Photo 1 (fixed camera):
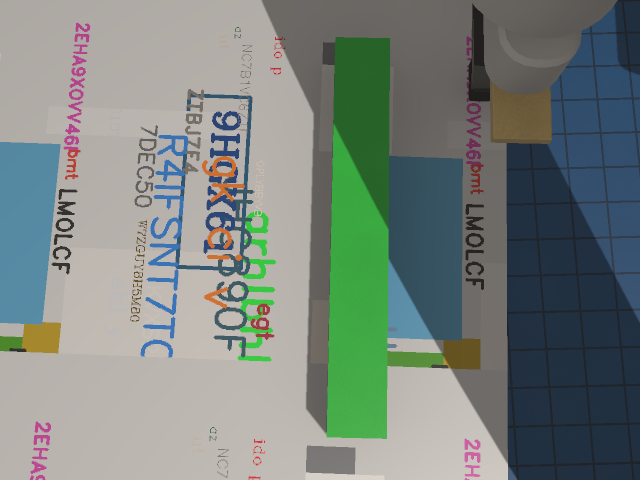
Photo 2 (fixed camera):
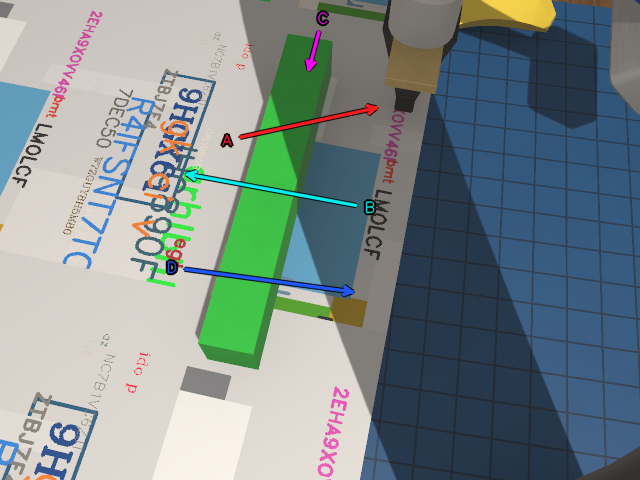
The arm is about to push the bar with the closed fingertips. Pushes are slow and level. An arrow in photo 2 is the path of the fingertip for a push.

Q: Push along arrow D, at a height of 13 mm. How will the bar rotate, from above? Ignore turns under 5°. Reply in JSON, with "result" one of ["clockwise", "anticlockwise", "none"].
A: {"result": "anticlockwise"}
